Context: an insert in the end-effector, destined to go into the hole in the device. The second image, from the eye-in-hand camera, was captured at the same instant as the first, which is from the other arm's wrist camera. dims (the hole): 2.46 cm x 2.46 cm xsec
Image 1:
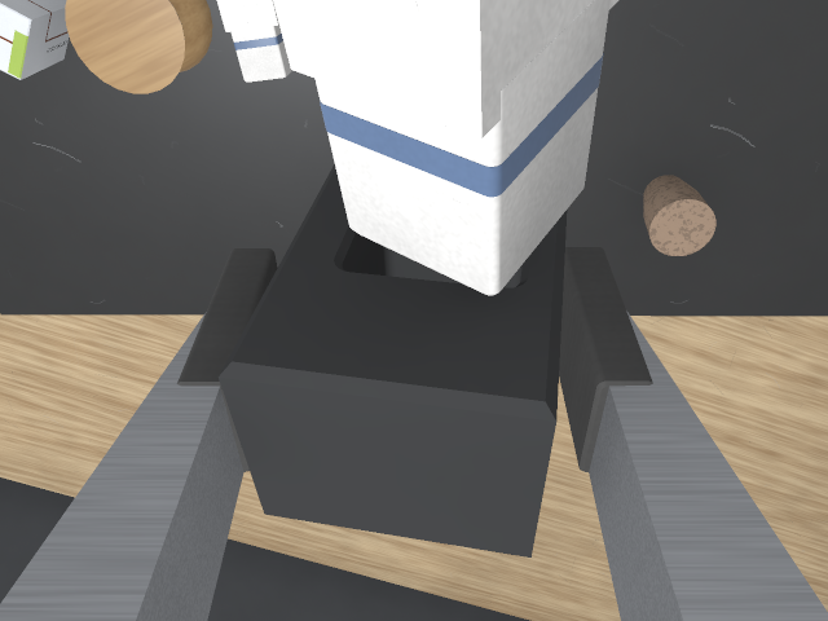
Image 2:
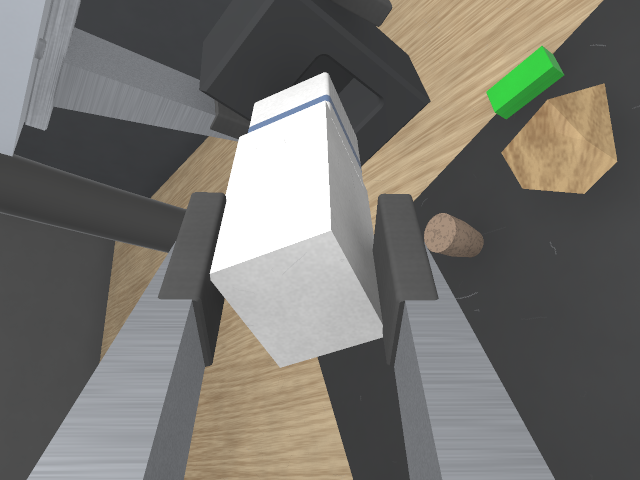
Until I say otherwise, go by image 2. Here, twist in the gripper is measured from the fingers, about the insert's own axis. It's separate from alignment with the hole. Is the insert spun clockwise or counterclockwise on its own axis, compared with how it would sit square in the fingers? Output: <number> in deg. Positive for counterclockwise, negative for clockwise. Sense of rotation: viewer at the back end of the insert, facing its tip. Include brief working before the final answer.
Across its tip, its midline runs from (273, 135) to (341, 106)
Square in the fingers, that would run from (269, 120) to (344, 121)
So it's rolled about 25° counterclockwise
So: 25
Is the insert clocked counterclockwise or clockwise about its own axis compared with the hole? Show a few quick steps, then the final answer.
Across its tip, its midline runs from (273, 135) to (341, 106)
Matched to the hole, that would run from (283, 146) to (331, 93)
So it's rolled about 26° clockwise
So: Clockwise
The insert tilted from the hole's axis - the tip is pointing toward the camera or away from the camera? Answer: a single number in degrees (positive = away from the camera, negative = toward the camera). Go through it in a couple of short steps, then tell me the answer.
If it were straight, the insert would be seen about 34° from end-on
It's seen about 26° from end-on
Its back end leans 34 - 26 = 8° toward the camera, so its tip points away from the camera
So: 8
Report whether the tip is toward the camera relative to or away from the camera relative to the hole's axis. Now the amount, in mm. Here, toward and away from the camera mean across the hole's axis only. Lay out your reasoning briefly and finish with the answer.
Image 2: tip at (306, 121), hole at (326, 109)
Image 1: tip at (467, 211), hole at (441, 222)
Let g be the gap along the axis, d the offset away from image 2's camera, and s the offset to the right in image 2
s ≈ -6.5 mm
In image 2 it looks 1.9 mm out along the axis: 0.54 g + 0.84 d + 0.03 s = 1.9
In image 1 it looks 1.5 mm out along the axis: 0.82 g + 0.38 d + 0.43 s = 1.5
Solving: g = 5.8 mm, d = -1.2 mm
So: Toward, 1.2 mm
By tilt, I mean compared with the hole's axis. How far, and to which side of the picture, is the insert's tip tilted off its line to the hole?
5° to the right
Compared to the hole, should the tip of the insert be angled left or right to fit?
Left.
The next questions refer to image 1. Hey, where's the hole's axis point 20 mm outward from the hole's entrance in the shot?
(442, 90)
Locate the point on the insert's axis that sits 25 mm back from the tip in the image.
(460, 35)
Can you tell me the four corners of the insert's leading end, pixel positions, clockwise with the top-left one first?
(352, 231), (446, 140), (580, 191), (493, 298)
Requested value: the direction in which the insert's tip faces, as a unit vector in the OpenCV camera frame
[0.09, 0.61, 0.78]
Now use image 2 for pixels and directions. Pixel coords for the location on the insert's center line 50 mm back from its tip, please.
(304, 222)
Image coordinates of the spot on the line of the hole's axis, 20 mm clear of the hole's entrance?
(335, 148)
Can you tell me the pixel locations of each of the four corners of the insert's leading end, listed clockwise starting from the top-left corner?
(255, 103), (326, 72), (355, 138), (289, 164)
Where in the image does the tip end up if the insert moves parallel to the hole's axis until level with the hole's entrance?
(304, 110)
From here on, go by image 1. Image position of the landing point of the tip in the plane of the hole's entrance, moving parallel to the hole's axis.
(466, 245)
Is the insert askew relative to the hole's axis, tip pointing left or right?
Right
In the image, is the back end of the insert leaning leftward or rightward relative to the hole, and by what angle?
Leftward, 3°
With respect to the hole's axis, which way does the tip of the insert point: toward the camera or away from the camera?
Away
